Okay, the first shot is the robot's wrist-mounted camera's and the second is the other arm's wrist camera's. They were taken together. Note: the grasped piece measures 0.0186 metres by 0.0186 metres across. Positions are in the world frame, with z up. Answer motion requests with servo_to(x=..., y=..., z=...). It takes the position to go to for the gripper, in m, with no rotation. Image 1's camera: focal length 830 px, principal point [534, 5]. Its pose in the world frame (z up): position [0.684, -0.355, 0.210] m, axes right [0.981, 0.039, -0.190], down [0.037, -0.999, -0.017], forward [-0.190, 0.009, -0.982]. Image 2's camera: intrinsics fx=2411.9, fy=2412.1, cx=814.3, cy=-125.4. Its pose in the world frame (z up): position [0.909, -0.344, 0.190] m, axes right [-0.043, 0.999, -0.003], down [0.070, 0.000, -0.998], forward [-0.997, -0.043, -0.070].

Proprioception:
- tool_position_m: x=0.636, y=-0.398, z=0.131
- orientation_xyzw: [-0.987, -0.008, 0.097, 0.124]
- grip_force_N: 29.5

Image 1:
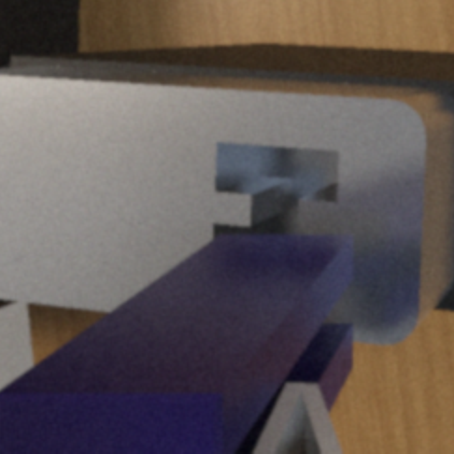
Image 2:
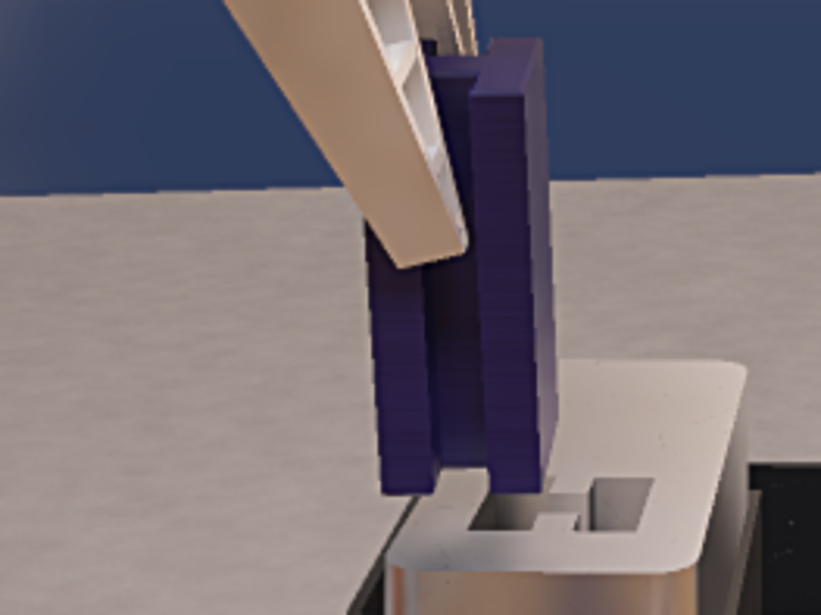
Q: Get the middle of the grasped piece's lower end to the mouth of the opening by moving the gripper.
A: servo_to(x=0.629, y=-0.388, z=0.123)

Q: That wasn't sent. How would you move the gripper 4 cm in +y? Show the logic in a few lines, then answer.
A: Now at x=0.636, y=-0.398, z=0.131
Move by x=0.000, y=0.040, z=0.000
x: 0.636 + 0.000 = 0.636
y: -0.398 + 0.040 = -0.358
z: 0.131 + 0.000 = 0.131
Final answer: servo_to(x=0.636, y=-0.358, z=0.131)
